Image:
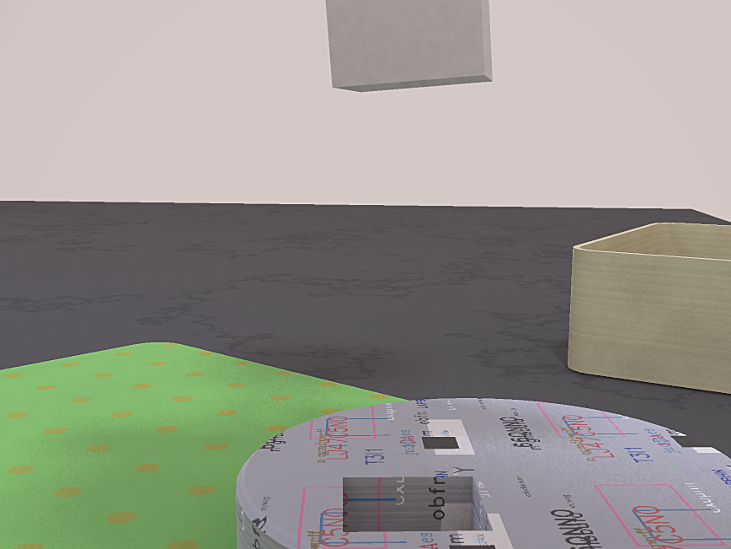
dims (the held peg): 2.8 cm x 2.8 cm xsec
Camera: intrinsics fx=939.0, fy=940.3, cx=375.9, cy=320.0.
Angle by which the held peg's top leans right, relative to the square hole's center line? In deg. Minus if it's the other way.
-4

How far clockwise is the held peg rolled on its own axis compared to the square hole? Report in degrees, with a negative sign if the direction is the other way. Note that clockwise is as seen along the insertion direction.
12

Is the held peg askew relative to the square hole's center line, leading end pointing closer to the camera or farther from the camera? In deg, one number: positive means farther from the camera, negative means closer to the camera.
0

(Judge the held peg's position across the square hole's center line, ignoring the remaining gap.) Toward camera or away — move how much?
3 mm toward the camera.

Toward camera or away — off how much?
3 mm away from the camera.

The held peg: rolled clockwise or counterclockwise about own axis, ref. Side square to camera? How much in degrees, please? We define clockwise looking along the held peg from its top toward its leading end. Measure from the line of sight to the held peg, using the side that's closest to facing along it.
Clockwise, 7°
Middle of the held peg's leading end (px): (417, 84)
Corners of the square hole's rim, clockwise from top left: (342, 477), (472, 476), (493, 530), (342, 532)
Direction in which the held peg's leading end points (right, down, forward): [0.07, 0.98, 0.19]
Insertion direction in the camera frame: [0.00, 0.98, 0.20]
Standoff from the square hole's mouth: 86 mm
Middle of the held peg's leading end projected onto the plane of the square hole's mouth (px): (411, 497)
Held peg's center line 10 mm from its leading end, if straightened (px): (417, 31)
